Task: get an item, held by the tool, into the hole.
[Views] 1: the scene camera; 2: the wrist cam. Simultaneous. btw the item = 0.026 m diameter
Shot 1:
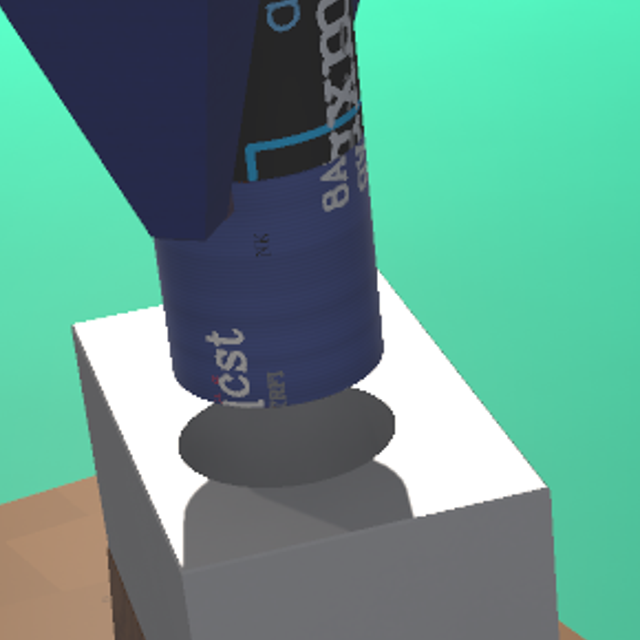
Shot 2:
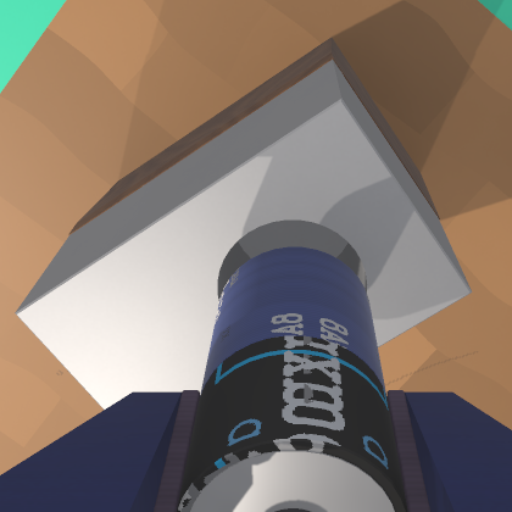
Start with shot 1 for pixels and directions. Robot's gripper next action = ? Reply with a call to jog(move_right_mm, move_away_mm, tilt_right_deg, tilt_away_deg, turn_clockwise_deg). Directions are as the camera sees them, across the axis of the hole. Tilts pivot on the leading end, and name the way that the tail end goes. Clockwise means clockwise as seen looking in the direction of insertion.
jog(-0.1, 0.5, 0, 0, 0)
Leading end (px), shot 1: [278, 359]
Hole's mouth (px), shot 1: [286, 432]
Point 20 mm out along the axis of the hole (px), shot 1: [268, 286]
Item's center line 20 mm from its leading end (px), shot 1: [260, 208]
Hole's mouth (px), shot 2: [292, 289]
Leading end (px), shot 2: [294, 315]
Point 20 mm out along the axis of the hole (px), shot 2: [291, 347]
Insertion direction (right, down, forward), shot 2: [-0.03, -0.34, 0.94]
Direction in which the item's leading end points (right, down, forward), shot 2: [-0.03, -0.34, 0.94]
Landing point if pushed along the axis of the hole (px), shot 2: [294, 287]
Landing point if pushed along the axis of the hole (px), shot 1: [287, 434]
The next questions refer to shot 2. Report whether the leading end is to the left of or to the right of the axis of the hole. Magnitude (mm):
0.4 mm right
